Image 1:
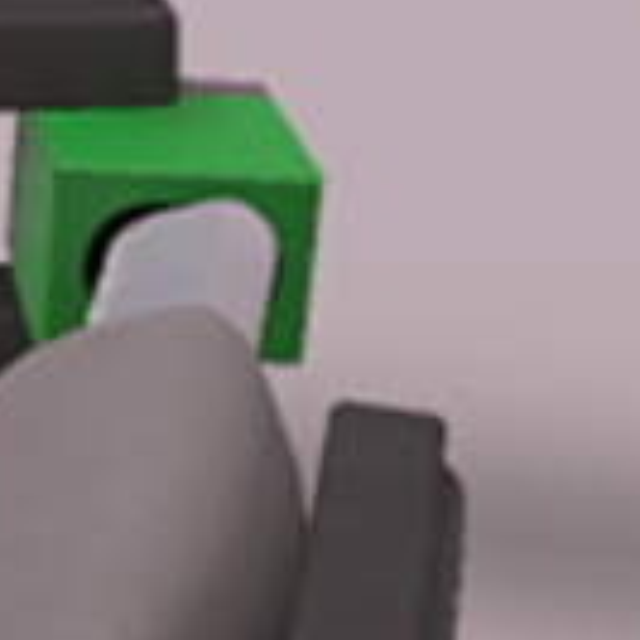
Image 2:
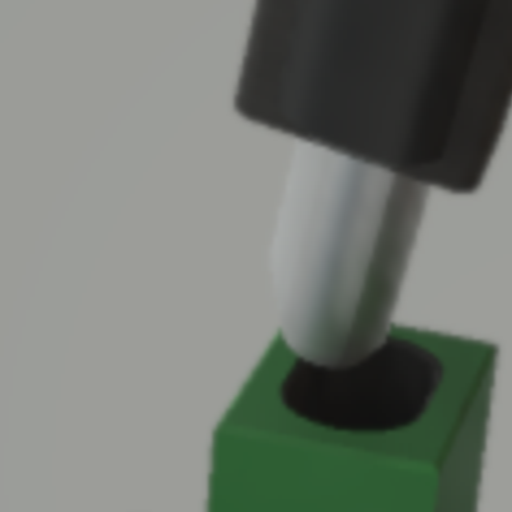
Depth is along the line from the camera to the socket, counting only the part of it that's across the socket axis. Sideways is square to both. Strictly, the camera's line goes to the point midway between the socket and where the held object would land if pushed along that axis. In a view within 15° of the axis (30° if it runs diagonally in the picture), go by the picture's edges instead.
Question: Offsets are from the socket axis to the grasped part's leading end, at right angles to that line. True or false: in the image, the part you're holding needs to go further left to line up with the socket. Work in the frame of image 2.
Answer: False
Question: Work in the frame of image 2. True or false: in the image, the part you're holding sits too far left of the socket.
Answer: True
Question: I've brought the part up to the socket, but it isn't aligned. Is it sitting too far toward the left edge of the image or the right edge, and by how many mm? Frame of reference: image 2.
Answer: The left edge, 2.6 mm
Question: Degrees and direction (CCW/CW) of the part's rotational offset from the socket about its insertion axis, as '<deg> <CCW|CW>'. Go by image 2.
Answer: 25 CCW
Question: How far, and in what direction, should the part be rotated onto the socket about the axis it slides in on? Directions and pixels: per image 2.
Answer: 25 degrees clockwise
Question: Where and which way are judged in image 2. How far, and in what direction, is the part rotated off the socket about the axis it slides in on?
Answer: 25 degrees counterclockwise
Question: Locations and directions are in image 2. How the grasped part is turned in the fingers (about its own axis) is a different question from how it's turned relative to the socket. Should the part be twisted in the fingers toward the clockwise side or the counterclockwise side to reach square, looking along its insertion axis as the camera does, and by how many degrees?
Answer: the clockwise side, 25 degrees
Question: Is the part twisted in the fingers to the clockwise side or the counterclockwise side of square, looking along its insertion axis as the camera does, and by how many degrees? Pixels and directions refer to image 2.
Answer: the counterclockwise side, 25 degrees
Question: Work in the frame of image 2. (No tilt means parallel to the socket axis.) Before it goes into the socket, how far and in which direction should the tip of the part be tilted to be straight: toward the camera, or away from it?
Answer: 16° toward the camera
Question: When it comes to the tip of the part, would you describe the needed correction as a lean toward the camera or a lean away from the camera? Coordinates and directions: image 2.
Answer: Toward
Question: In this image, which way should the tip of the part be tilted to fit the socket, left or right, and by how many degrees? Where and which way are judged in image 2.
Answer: Right, 7 degrees
